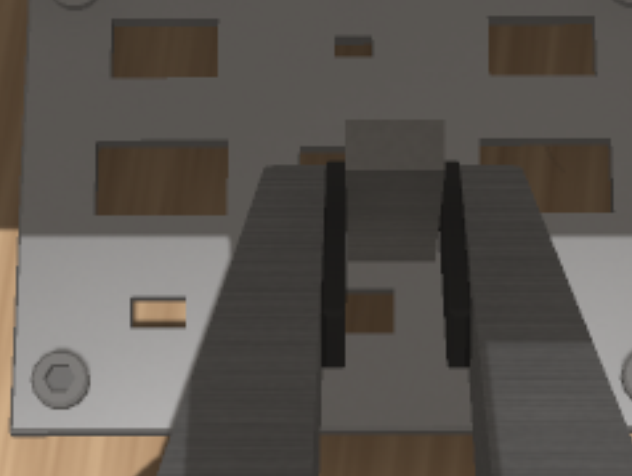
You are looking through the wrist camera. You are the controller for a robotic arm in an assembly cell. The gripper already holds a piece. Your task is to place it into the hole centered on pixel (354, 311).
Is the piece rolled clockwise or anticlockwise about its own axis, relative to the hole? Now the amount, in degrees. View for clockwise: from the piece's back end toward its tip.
0°
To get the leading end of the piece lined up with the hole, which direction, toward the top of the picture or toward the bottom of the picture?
up
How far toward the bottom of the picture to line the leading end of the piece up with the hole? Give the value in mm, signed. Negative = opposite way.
-4.6
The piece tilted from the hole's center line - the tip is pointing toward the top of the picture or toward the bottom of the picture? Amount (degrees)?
0°
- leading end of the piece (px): (391, 238)
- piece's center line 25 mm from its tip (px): (395, 148)
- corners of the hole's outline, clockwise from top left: (314, 288), (394, 287), (394, 333), (314, 334)
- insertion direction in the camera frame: [0.00, 0.30, 0.95]
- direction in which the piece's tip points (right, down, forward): [0.00, 0.30, 0.95]
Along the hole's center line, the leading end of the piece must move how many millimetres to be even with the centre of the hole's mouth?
Can't tell exactly when looking along the axis: about 26 to 50 mm. A look from the side would help.
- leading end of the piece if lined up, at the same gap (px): (351, 189)
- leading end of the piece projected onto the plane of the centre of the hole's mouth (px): (387, 352)
